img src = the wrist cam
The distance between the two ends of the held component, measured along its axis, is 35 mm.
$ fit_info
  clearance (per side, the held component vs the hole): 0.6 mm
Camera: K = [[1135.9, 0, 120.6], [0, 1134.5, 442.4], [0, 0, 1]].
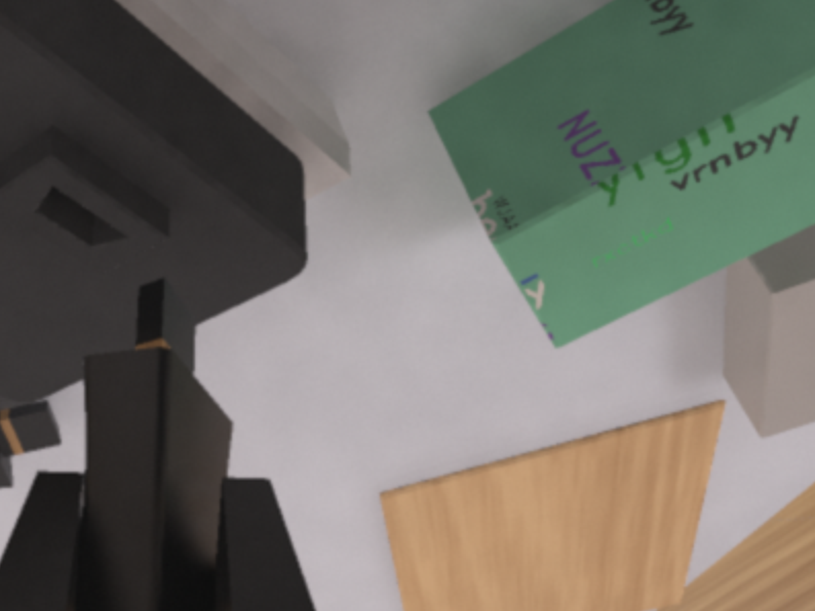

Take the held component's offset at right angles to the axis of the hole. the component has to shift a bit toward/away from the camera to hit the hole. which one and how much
away, 3.9 mm
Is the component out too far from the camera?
No
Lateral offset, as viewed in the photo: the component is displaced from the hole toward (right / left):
Right
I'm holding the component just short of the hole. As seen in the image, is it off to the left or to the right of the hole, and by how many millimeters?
To the right, 9.9 mm
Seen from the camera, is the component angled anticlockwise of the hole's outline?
No
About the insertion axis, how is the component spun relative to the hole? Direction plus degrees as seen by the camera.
CW 23.0°
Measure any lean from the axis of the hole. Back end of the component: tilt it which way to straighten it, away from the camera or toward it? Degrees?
Toward the camera, 8.3°
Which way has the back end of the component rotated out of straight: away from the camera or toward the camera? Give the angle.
Away from the camera, 8.3°
